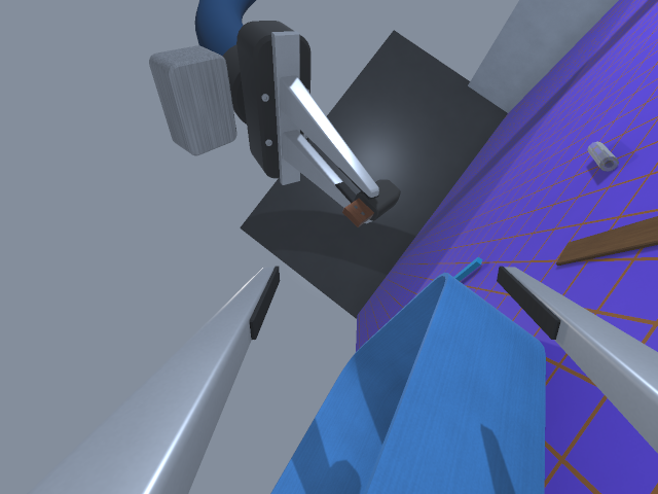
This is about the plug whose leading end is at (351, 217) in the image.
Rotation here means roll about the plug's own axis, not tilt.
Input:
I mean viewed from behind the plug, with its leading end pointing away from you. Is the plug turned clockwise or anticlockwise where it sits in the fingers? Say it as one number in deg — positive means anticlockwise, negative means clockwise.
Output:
15.6
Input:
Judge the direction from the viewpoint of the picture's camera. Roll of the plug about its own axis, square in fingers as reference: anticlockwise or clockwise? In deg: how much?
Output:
clockwise, 15.6 degrees
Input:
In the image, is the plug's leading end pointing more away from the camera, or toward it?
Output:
toward
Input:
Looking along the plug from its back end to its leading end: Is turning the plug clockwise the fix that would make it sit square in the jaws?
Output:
yes
